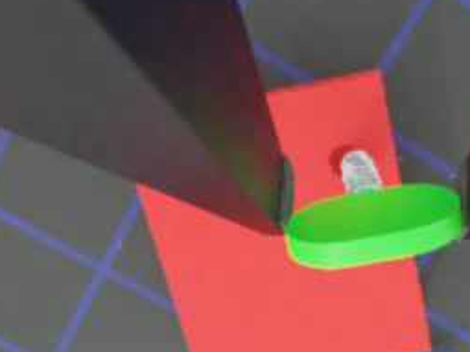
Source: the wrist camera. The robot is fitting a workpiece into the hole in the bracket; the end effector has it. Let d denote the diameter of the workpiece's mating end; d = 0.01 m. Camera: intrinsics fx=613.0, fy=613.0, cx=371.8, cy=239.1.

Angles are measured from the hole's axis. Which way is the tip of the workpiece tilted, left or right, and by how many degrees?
Left, 6 degrees

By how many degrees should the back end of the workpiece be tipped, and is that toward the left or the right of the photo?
6°, toward the left.

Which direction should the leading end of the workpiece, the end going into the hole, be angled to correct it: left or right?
right

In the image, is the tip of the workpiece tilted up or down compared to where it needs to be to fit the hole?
up

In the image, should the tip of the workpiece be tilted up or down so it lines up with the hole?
down

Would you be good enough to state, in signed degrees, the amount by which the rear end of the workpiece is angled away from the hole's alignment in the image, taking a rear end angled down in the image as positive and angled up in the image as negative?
+5°

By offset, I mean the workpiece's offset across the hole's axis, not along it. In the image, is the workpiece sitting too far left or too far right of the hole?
Right

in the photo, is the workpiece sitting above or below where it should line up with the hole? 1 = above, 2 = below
2

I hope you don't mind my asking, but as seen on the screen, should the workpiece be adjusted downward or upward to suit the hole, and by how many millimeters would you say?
Upward, 1 mm
